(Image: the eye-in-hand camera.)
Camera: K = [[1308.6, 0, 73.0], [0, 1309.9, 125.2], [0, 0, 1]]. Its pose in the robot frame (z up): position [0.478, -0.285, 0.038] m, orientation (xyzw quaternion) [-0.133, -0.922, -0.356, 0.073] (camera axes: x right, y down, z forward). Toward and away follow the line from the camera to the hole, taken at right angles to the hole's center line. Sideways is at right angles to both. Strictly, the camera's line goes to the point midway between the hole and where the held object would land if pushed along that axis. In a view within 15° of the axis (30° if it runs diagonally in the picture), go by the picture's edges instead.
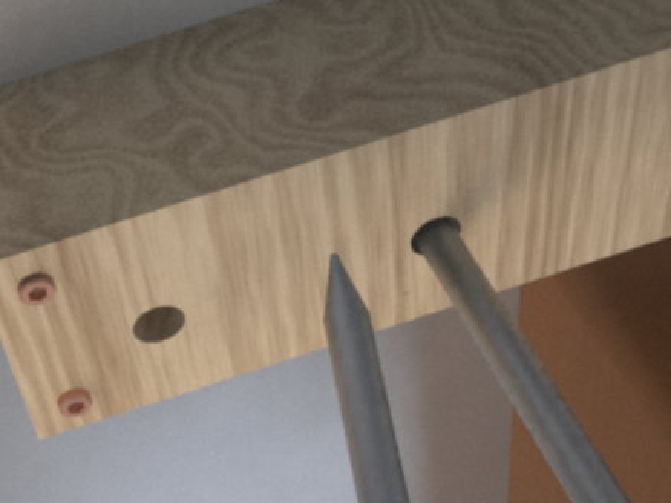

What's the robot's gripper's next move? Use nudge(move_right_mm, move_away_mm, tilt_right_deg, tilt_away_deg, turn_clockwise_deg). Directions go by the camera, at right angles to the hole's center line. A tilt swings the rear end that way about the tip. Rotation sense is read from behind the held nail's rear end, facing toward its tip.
nudge(-20.0, 10.4, 14, -14, 0)
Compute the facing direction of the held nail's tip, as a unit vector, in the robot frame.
[-0.20, -0.26, -0.94]
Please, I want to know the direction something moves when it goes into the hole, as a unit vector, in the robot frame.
[0.00, 0.00, -1.00]
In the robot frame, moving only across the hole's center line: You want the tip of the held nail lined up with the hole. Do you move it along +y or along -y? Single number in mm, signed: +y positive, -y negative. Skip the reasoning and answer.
13.4
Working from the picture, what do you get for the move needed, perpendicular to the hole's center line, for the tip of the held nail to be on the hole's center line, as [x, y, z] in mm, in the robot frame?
[18.1, 13.4, 0.0]
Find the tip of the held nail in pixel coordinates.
[333, 254]
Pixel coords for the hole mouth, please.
[159, 324]
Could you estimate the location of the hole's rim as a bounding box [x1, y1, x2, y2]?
[132, 305, 185, 342]
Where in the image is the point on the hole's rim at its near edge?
[150, 309]
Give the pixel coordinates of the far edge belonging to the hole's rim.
[166, 339]
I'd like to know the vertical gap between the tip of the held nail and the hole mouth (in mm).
8.8
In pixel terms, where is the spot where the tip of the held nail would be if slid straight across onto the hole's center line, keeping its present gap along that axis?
[181, 386]
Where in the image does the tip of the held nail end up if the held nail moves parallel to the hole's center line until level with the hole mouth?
[302, 195]
